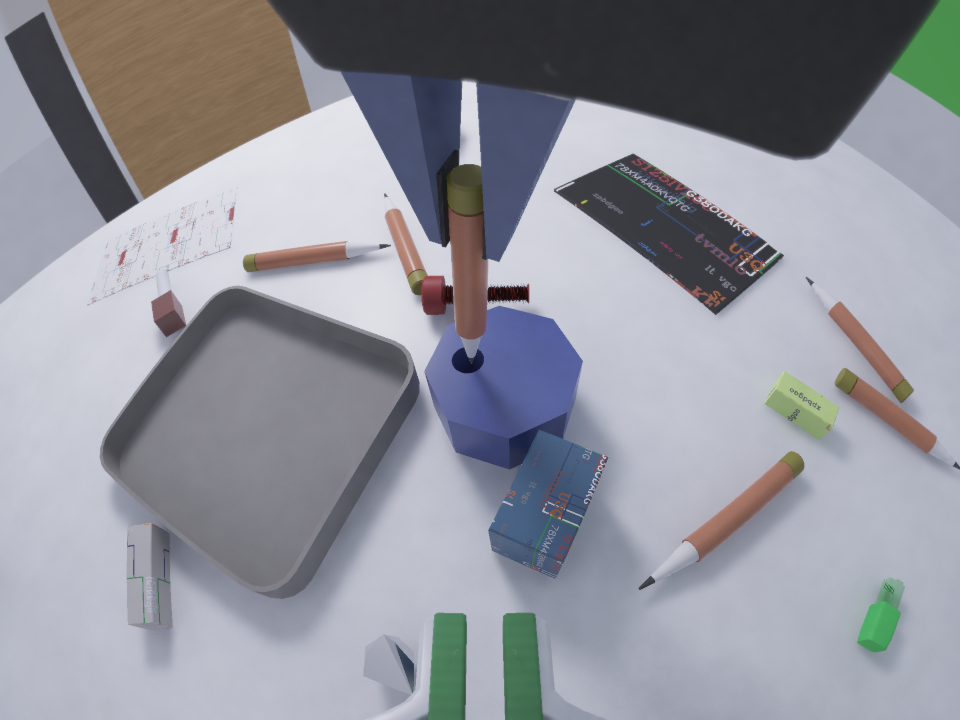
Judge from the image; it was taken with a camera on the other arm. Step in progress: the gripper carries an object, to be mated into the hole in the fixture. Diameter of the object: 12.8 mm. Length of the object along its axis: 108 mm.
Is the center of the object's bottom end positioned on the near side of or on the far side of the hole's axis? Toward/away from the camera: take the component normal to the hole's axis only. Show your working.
Lower end at [471, 362], hole at [467, 359]
Gap along the axis ≈ 0.2 mm
Pushed straight in, it lands at [471, 362]
Its miss has a component of 3.5 px to the near side
Scale that way ≈ 1.78 px/mm
Offset = 3.5 / 1.78 = 2.0 mm
Answer: Near side
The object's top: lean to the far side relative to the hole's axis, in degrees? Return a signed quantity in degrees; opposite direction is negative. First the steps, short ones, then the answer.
If it were straight, the object would be seen about 35° from end-on
It's seen about 30° from end-on
Its top leans 35 - 30 = 5° to the near side, so its lower end points to the far side
Answer: -5
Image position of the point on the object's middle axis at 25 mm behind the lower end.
[470, 332]
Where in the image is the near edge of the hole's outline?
[469, 373]
